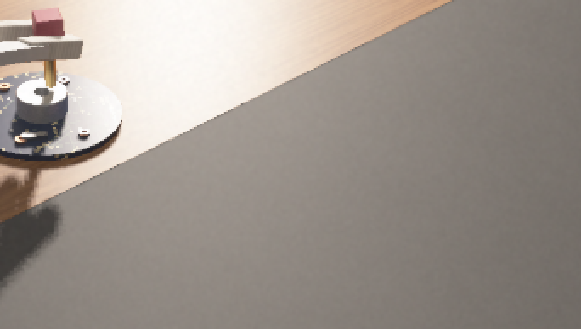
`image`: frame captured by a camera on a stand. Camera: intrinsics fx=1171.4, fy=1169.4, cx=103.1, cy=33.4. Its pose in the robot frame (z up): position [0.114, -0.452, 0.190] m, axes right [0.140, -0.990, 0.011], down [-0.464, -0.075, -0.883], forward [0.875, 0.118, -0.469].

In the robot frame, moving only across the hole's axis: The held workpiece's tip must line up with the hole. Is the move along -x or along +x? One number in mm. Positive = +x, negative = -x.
-3.2
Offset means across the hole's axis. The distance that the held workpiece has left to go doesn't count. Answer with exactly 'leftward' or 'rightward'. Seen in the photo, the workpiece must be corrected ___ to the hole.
leftward
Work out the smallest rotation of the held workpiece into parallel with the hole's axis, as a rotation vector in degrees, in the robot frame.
[2, 2, 0]
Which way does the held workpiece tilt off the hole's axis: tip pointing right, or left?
right
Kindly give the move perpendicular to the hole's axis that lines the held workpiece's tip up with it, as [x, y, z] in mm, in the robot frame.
[-3.2, 3.0, 0.0]
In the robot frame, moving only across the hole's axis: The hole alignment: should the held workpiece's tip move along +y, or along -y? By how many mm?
+y, 3.0 mm
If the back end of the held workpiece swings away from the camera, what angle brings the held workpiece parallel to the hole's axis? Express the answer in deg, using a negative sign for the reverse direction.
+1
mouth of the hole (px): (41, 91)
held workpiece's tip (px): (51, 84)
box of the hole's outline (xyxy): [33, 87, 50, 96]
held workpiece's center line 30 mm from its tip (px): (47, 15)
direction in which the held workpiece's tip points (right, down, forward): [0.02, 0.87, 0.49]
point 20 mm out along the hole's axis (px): (41, 45)
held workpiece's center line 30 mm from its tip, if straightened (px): (50, 14)
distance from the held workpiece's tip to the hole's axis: 4.4 mm
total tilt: 2°
